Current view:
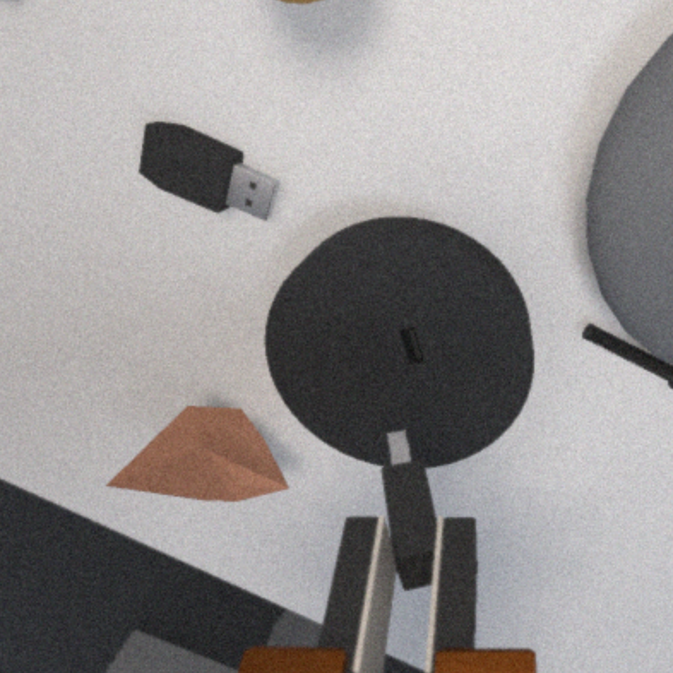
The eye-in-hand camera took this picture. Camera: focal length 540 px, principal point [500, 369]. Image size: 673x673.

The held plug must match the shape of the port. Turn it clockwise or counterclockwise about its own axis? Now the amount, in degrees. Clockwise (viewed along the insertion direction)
12° counterclockwise
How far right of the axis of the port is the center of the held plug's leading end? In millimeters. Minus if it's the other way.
3.8
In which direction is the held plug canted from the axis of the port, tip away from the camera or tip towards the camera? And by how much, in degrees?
8° towards
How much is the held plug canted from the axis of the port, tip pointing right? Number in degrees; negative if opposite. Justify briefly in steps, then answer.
Tip at [398, 446]
30 mm back along its center line: [416, 550]
If it were straight, that would be at [375, 534]
The difference has a component of 45.0 px right
At about 4.71 px/mm, that's 45.0 / 4.71 = 9.6 mm
Its tail end leans asin(9.6 / 30) = 19° that way, so its tip points left
Final answer: -19
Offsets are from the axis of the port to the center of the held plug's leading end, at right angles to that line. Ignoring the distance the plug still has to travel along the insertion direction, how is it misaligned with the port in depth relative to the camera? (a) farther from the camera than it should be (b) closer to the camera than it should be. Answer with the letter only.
a
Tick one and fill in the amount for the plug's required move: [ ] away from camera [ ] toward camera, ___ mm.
Toward camera, 8.6 mm
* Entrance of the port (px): [412, 346]
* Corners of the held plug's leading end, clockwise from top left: [387, 432], [405, 429], [408, 459], [391, 463]
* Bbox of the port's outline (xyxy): [398, 326, 424, 364]
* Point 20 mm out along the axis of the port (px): [402, 378]
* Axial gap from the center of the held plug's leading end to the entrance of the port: 39.0 mm
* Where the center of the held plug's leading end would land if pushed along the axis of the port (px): [417, 372]
